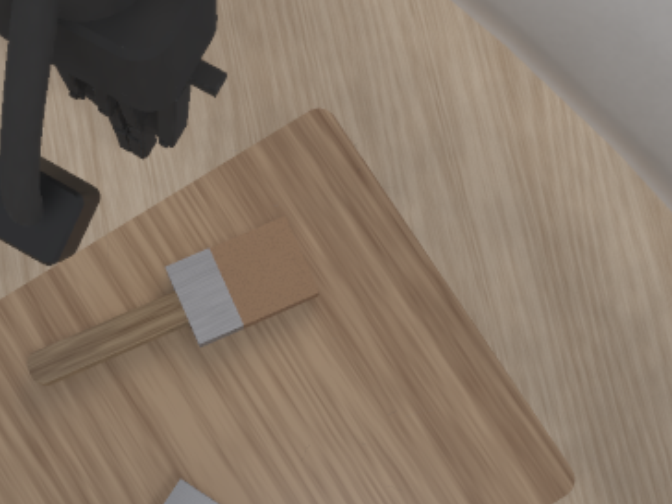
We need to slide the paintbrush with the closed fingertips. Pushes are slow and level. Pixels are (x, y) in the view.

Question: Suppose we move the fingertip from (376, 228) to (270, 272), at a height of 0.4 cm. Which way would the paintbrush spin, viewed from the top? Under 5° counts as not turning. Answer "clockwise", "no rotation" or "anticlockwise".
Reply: no rotation
